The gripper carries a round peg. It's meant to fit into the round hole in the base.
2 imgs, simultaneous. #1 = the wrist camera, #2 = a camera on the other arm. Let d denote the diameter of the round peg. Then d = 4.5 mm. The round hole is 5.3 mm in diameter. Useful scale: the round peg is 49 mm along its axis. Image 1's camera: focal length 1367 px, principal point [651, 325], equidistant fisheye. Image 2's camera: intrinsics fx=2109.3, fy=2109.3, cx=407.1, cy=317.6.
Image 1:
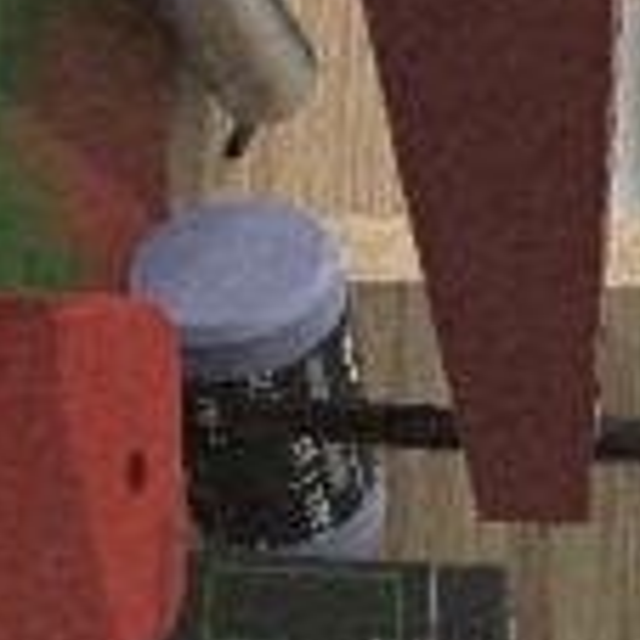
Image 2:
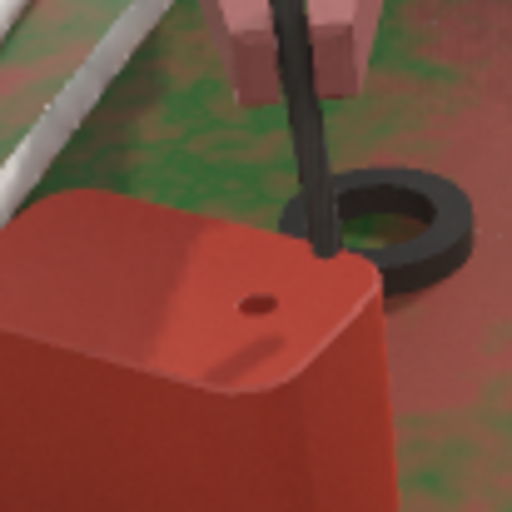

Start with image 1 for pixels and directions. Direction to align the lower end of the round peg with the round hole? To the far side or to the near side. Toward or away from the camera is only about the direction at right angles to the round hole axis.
near side

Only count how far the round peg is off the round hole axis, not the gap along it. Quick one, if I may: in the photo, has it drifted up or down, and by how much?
Up, 7 mm

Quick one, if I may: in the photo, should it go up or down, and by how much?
Down, 7 mm

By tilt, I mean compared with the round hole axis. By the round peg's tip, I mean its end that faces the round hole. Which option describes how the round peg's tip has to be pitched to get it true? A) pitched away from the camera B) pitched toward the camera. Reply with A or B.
B

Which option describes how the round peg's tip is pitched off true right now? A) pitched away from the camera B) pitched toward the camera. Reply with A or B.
A

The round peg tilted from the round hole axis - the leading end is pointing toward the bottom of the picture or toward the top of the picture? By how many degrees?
up, 2 degrees
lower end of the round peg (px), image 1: [236, 413]
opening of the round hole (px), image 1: [138, 475]
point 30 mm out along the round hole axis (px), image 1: [435, 489]
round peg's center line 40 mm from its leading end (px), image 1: [625, 440]
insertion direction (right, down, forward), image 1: [-1.00, -0.02, 0.01]
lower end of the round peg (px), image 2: [327, 253]
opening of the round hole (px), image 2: [257, 303]
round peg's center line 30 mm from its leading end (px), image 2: [296, 59]
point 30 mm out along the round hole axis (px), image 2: [233, 114]
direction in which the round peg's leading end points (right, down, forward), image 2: [0.11, 0.82, 0.56]
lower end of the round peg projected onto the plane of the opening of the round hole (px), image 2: [332, 299]
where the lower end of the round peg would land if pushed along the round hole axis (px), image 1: [168, 411]
